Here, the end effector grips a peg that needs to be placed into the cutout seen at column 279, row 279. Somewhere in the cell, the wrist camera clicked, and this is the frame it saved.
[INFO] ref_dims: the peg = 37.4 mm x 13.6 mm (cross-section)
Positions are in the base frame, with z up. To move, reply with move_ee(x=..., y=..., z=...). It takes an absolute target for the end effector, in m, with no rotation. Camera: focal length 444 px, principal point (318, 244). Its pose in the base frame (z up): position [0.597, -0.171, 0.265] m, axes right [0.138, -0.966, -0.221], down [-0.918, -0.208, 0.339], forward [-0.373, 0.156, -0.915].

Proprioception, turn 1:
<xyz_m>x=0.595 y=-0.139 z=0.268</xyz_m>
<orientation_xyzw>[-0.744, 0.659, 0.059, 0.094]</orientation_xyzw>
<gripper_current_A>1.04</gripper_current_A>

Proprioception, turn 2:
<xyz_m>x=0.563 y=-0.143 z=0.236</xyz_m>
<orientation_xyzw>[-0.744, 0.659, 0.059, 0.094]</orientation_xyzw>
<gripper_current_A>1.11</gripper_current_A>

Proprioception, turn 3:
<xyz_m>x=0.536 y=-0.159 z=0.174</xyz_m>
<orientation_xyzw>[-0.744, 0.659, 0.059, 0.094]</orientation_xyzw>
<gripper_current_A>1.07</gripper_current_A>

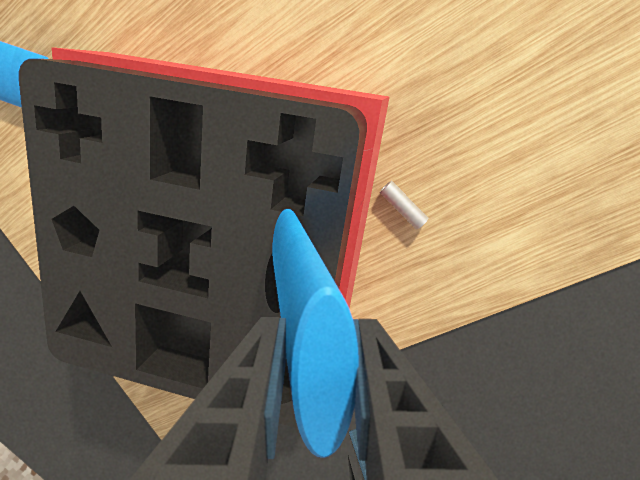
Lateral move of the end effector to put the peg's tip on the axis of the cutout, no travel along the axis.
move_ee(x=0.515, y=-0.154, z=0.174)

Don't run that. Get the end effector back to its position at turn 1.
move_ee(x=0.595, y=-0.139, z=0.268)

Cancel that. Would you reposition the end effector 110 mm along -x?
move_ee(x=0.426, y=-0.159, z=0.174)
